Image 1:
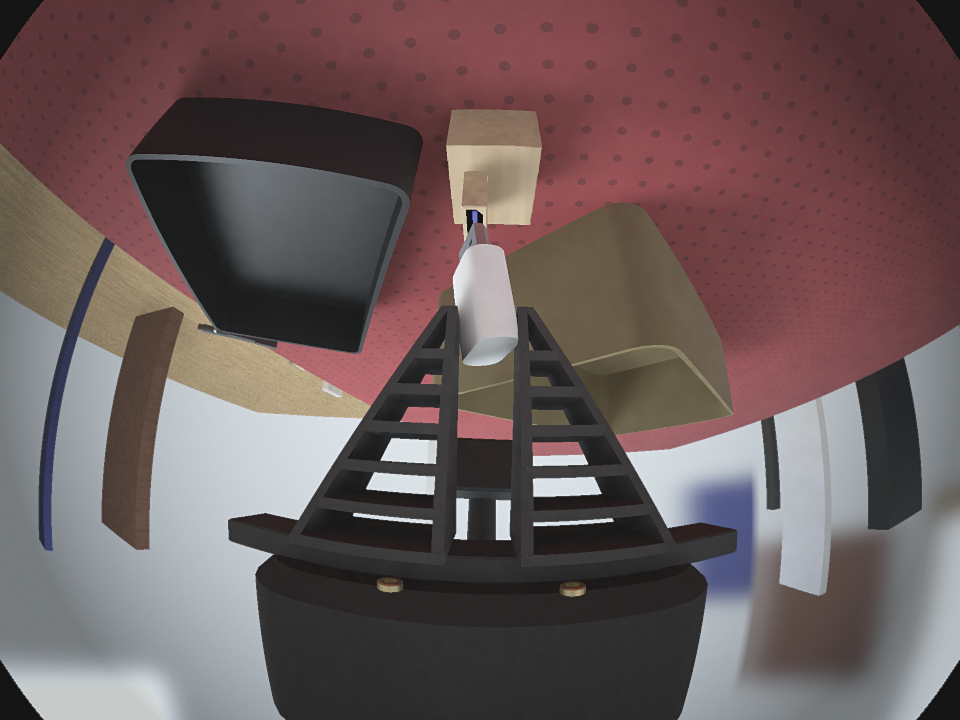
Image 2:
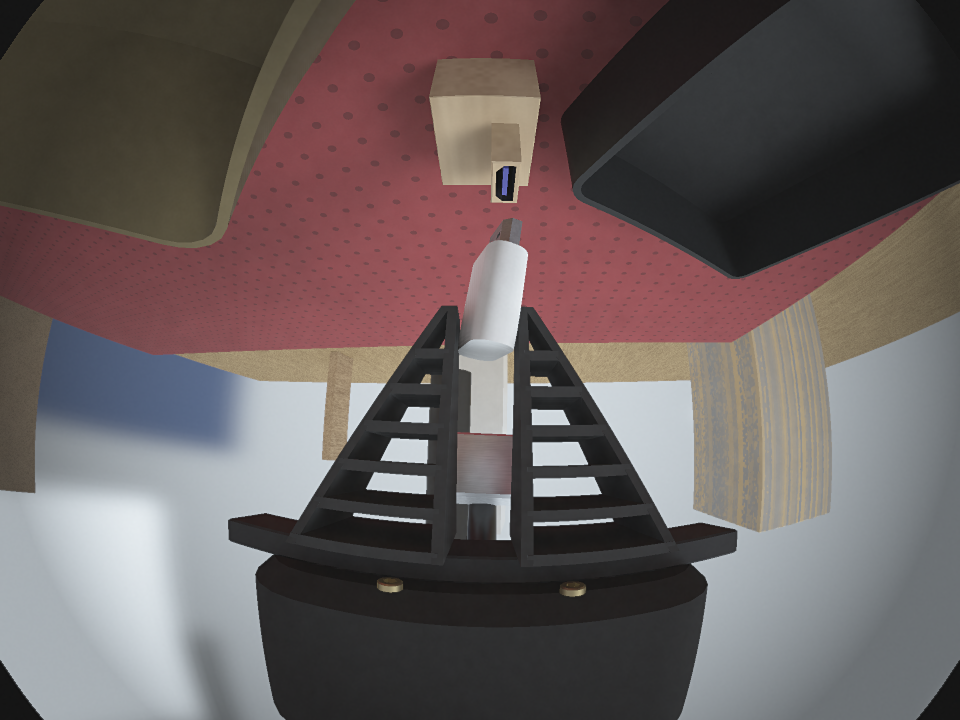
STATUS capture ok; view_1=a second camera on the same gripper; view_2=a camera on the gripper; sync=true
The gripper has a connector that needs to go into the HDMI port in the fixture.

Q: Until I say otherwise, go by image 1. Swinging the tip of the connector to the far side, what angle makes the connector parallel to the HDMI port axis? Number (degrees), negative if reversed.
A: 0
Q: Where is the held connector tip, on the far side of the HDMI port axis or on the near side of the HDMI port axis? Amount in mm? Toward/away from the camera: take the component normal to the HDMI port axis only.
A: near side, 7 mm
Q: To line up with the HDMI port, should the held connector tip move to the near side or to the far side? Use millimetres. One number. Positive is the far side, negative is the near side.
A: 7
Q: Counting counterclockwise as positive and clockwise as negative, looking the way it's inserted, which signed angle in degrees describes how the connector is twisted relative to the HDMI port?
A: -19°
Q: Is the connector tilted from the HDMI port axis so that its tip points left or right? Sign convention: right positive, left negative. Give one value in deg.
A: -8
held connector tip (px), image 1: (473,238)
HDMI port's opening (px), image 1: (474,225)
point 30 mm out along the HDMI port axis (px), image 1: (471,309)
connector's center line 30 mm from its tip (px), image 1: (487,336)
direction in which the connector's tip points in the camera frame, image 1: [-0.12, -0.94, 0.33]
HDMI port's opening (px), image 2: (505,184)
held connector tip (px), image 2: (504,231)
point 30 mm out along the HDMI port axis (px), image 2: (506,282)
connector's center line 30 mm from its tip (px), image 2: (486,334)
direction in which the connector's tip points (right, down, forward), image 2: [0.17, -0.96, 0.24]
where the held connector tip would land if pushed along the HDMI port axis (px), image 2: (503,199)
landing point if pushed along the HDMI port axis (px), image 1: (474,210)
